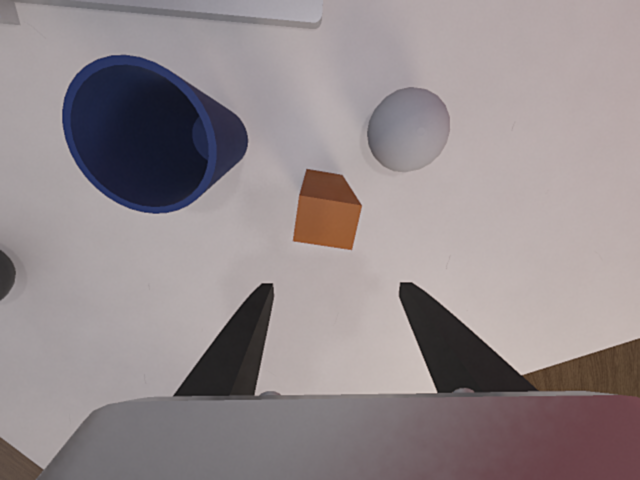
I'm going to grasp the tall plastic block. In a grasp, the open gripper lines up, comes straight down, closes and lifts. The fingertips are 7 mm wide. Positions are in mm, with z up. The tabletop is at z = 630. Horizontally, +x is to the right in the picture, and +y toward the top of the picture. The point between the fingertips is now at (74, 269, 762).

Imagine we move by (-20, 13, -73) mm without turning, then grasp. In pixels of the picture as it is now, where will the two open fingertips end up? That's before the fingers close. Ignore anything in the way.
(258, 216) and (341, 215)

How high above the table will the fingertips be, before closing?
59 mm

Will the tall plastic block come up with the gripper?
No.
